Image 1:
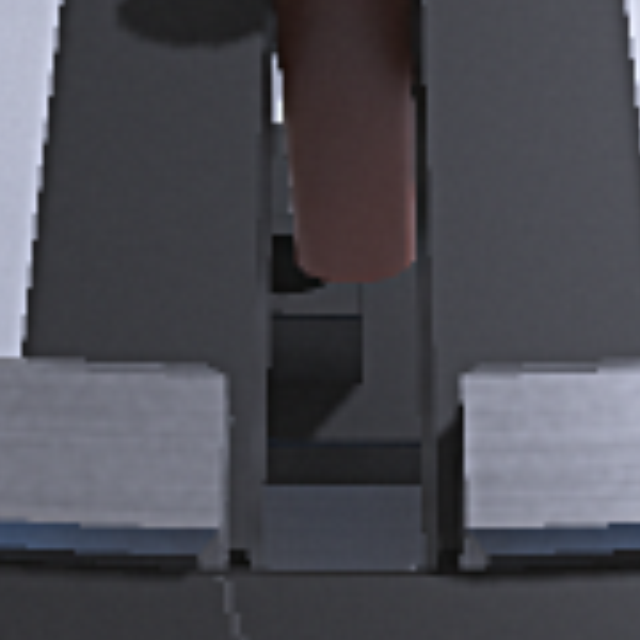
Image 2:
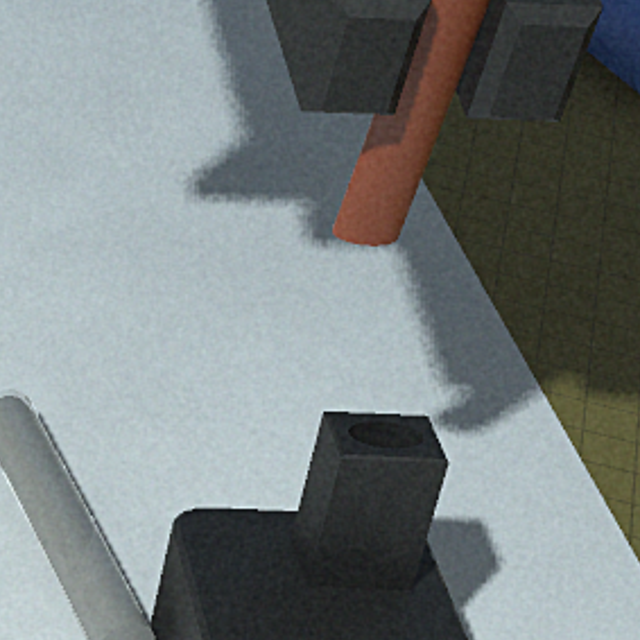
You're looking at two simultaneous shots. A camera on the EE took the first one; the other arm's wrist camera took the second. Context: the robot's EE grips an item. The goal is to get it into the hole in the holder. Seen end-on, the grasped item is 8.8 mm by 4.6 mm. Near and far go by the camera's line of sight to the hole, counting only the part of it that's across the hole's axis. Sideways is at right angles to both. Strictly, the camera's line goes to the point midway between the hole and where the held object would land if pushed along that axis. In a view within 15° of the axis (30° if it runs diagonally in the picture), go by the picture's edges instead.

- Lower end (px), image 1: (354, 257)
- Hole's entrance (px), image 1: (283, 264)
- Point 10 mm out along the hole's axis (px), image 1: (279, 228)
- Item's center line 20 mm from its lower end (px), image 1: (348, 118)
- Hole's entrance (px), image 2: (386, 434)
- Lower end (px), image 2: (365, 233)
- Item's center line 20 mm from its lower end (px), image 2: (408, 117)
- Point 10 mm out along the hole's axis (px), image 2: (402, 375)
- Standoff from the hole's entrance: 26.5 mm
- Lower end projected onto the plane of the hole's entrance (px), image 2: (323, 395)
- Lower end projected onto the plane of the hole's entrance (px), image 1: (354, 351)
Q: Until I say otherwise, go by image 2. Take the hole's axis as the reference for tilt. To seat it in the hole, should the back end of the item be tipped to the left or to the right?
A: left
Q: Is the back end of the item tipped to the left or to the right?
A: right
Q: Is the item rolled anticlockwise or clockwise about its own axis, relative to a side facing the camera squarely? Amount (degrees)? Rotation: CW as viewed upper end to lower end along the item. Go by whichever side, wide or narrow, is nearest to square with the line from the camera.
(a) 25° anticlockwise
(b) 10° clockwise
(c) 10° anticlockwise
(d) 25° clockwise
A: a
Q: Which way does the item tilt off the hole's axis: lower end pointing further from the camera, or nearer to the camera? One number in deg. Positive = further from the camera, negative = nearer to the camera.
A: 9
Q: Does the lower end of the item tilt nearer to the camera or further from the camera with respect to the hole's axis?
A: Further
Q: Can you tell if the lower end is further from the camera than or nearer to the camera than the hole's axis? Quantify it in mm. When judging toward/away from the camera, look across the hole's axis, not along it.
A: Further, 5.4 mm
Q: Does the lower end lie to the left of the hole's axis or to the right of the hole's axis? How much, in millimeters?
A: Left, 9.1 mm
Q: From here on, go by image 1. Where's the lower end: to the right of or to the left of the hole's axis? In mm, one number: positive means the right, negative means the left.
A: 5.9
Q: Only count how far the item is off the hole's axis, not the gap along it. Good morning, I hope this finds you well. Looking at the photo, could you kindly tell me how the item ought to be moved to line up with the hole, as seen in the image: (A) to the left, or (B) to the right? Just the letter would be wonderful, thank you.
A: A
